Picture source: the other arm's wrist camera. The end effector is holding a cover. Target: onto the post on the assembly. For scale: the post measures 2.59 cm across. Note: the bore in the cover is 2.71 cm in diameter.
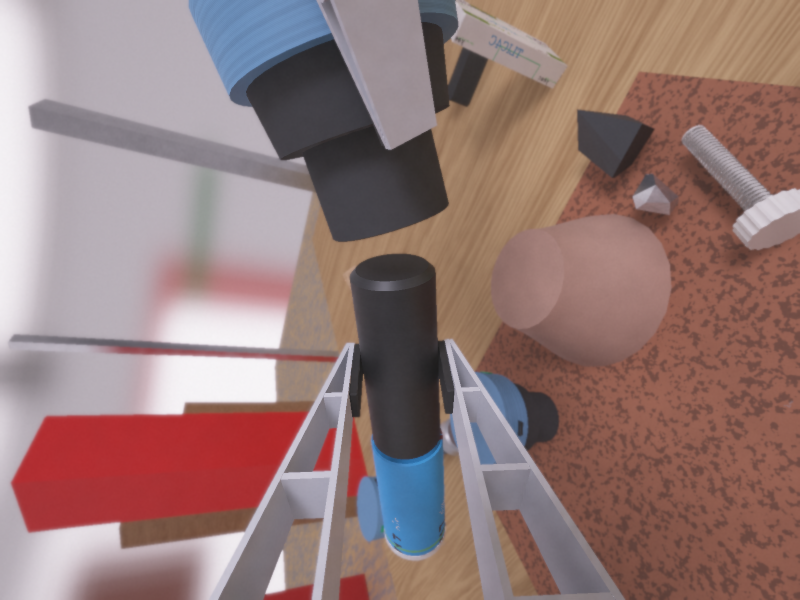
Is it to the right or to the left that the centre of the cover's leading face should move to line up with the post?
Left

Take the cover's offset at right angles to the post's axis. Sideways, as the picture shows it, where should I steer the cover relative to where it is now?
Further left

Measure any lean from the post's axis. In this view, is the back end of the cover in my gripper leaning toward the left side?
Yes

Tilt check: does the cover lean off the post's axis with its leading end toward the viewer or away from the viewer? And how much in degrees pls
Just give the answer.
Toward, 6.2°

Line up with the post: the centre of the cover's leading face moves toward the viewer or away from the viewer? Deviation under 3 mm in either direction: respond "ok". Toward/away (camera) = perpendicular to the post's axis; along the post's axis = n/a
ok

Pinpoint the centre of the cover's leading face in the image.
(390, 221)

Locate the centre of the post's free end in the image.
(391, 266)

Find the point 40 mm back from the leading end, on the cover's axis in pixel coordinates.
(342, 60)

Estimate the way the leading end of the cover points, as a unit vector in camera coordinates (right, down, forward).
[0.28, 0.89, 0.36]

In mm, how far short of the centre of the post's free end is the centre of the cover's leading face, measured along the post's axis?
13.7 mm

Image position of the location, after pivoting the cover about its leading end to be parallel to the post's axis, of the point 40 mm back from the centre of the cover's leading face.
(375, 50)

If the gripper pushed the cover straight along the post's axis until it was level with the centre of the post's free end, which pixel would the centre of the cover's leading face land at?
(394, 266)
